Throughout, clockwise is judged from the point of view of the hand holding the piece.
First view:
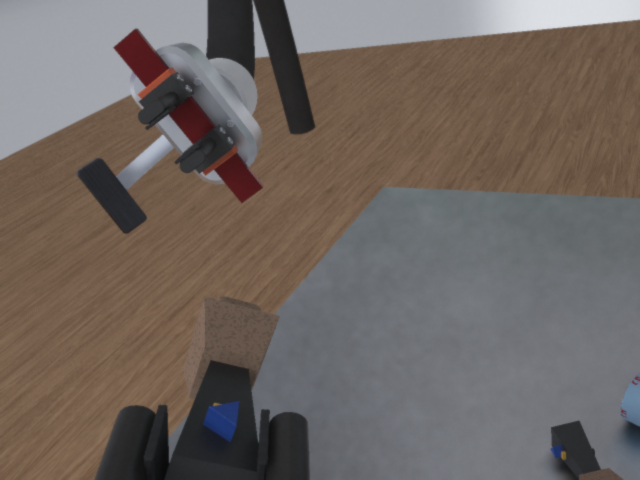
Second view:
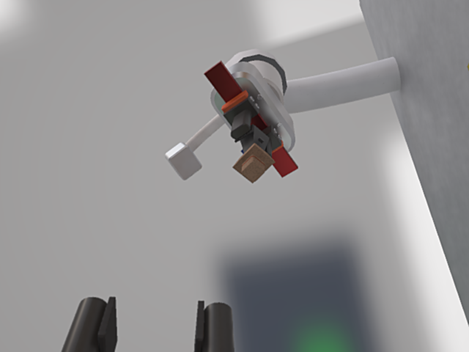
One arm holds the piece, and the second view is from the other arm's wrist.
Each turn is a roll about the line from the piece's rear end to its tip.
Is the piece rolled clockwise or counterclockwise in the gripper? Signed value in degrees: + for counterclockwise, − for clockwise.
-13
